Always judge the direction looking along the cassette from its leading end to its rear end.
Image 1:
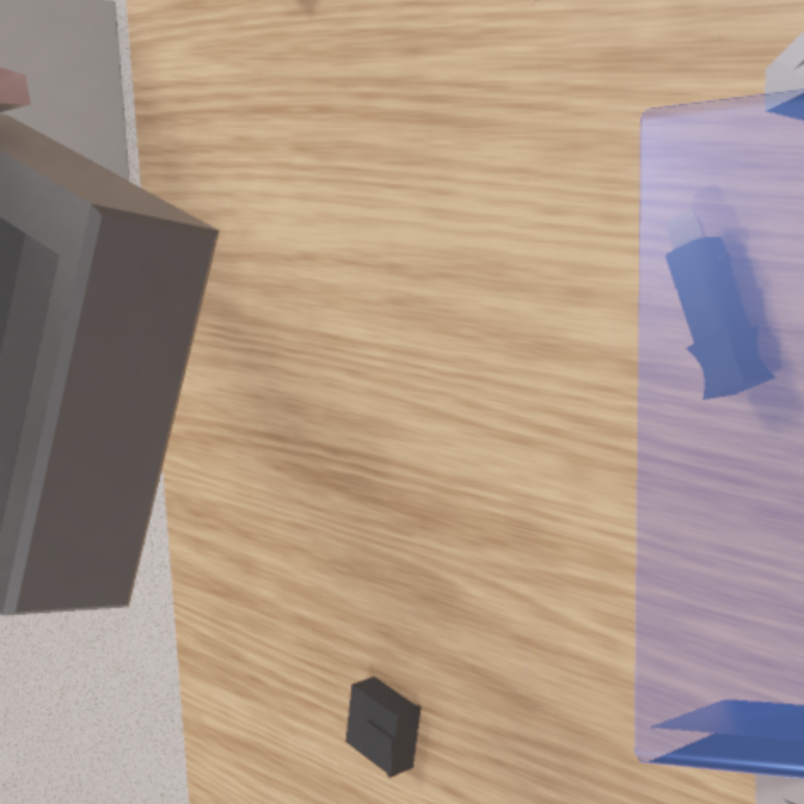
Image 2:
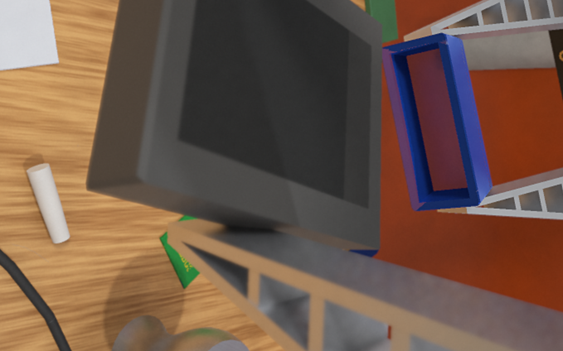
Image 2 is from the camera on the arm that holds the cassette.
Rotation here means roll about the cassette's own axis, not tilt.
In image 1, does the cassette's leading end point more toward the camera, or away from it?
toward
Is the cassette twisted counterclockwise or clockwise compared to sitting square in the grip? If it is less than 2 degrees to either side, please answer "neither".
clockwise
